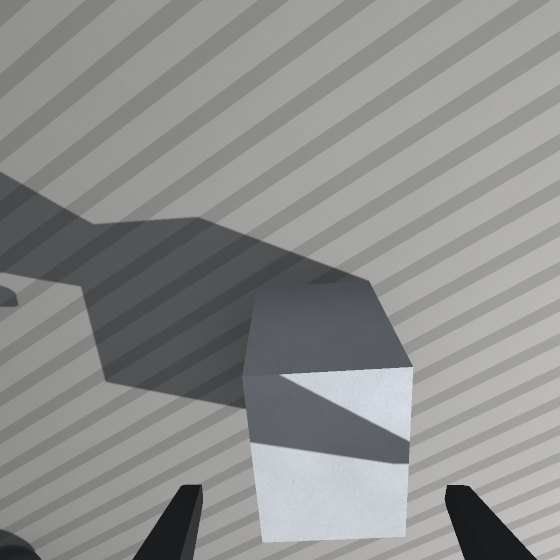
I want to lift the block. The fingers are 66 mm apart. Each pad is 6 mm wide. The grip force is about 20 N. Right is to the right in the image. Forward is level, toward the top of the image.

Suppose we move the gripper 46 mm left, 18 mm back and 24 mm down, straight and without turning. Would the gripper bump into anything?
Yes.

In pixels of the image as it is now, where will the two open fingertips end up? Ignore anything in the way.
(85, 472) and (278, 472)

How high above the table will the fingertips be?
49 mm

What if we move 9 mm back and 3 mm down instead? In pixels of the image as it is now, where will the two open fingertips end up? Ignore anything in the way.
(206, 505) and (437, 505)

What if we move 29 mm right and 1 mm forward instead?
(310, 489) and (556, 489)

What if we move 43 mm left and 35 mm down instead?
(98, 407) and (285, 407)
